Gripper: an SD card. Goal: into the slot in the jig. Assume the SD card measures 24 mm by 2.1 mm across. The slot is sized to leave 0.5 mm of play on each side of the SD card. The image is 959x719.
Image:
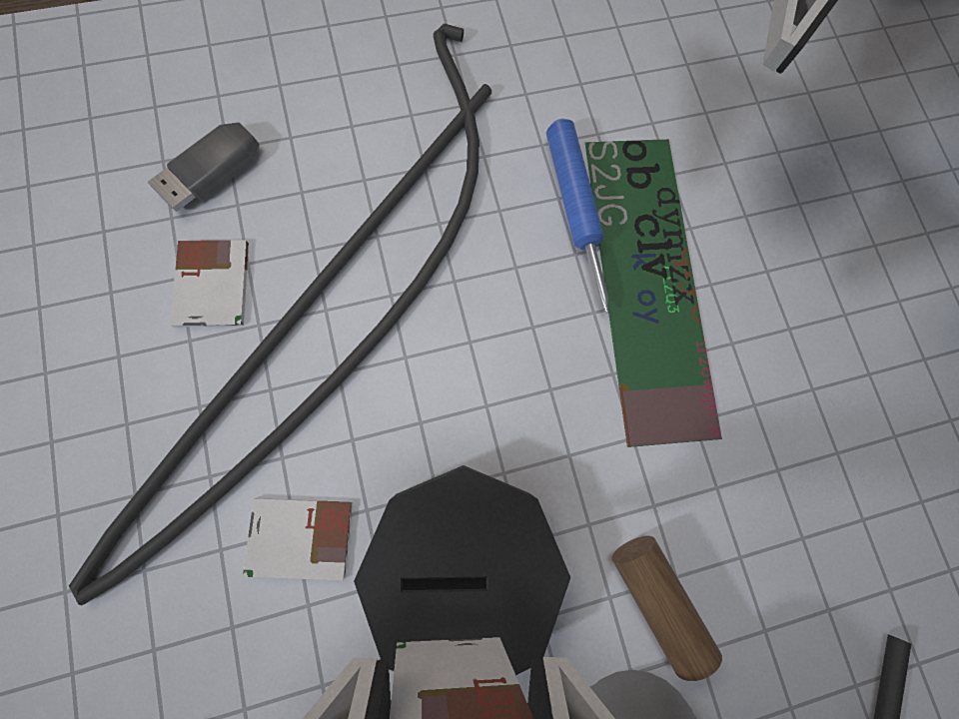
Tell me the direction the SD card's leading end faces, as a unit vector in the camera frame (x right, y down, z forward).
[-0.14, 0.18, 0.97]

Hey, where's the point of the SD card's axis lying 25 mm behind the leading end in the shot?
x=458, y=707

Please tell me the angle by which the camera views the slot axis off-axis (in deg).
17 degrees

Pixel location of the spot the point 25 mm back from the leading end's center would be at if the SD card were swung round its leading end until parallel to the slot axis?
x=446, y=708

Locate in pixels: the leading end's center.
x=448, y=644

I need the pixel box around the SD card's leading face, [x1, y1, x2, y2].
[396, 637, 499, 652]

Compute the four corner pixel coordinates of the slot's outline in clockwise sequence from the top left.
x=402, y=579, x=486, y=578, x=486, y=589, x=402, y=590

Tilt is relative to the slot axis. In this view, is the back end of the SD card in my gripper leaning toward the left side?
No

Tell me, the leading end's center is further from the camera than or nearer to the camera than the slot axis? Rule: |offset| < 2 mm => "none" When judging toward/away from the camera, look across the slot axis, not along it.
further

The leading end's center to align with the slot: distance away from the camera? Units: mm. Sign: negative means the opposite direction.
-4.8

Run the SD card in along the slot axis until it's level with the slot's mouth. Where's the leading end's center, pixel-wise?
x=450, y=602

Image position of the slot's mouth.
x=444, y=584

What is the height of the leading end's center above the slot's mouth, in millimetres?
27.6 mm

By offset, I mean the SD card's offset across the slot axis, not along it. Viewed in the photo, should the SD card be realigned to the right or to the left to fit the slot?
Left

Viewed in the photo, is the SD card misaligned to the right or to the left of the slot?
Right
